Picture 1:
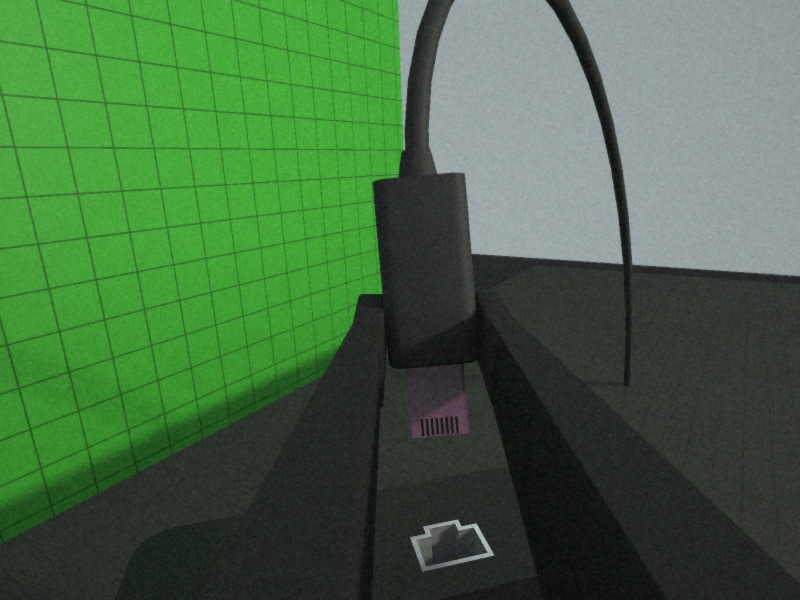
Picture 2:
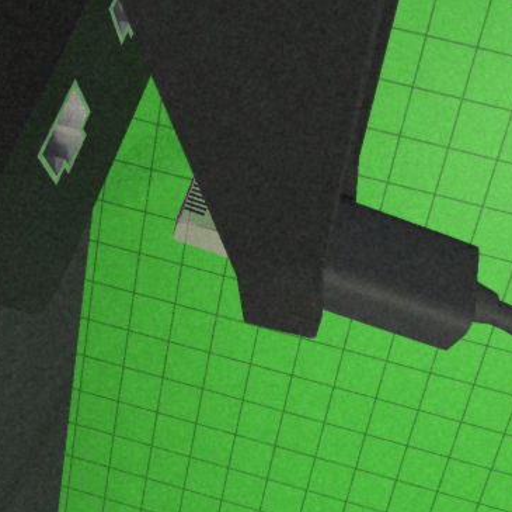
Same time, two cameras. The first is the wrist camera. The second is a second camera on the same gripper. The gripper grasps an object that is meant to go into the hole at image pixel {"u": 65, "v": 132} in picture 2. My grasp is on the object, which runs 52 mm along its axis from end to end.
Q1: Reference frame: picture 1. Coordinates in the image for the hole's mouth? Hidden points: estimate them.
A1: (451, 546)
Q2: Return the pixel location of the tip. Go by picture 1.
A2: (439, 431)
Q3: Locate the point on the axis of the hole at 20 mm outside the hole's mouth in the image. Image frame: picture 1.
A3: (449, 456)
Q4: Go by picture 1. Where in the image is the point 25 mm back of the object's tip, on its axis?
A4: (429, 312)
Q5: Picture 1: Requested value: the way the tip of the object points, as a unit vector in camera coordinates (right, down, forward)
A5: [0.09, 0.99, 0.07]
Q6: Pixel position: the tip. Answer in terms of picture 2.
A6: (184, 201)
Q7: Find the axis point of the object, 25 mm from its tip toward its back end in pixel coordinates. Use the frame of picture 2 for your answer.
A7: (322, 249)
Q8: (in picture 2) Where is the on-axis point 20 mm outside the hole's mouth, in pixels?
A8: (186, 163)
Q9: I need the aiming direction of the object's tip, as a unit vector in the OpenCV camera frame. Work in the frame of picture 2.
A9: [-0.94, -0.33, -0.13]
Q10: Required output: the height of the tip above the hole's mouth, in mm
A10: 19 mm
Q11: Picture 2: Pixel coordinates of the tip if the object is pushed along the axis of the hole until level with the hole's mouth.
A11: (80, 174)
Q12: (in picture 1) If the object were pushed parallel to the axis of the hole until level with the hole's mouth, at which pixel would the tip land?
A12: (441, 508)
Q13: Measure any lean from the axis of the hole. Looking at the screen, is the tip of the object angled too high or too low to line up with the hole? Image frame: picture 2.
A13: Too high
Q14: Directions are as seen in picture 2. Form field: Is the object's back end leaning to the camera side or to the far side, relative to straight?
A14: The back end leans 11° to the far side.
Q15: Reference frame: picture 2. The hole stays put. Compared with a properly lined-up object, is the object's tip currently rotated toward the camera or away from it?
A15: The tip is rotated 11° toward the camera.
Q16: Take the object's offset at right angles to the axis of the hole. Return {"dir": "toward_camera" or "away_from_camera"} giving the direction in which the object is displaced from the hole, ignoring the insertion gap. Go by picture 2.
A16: {"dir": "away_from_camera"}
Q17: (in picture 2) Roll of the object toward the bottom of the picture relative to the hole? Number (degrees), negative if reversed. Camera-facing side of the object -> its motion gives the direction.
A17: -13
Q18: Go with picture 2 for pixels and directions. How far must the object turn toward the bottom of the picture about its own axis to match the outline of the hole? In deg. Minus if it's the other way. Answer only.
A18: +13
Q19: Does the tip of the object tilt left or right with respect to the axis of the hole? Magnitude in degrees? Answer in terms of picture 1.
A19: Right, 4°
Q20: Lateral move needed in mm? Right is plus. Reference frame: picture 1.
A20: 2 mm
